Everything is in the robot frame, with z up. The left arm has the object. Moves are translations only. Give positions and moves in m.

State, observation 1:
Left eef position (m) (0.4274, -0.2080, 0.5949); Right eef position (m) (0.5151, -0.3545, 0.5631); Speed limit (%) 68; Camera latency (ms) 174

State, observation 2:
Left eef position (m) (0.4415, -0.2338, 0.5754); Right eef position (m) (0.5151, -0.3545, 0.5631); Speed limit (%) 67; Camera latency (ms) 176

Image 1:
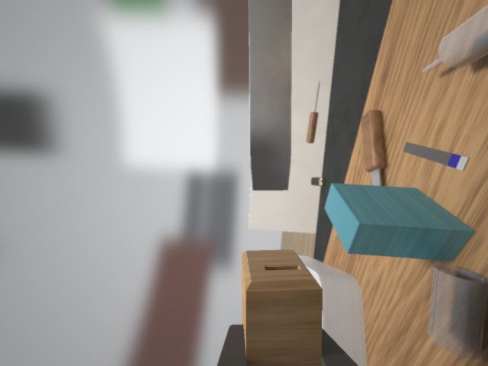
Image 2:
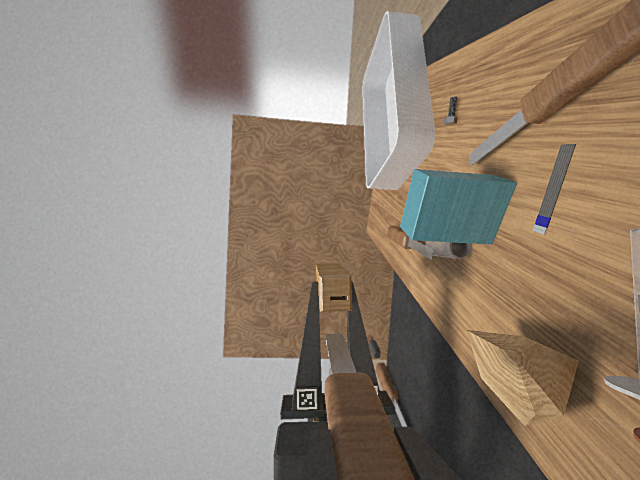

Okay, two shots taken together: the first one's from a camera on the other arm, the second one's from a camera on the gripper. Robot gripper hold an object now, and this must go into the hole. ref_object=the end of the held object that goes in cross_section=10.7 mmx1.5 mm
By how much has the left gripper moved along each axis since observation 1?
(0.0141, -0.0258, -0.0195)
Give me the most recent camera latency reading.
176 ms
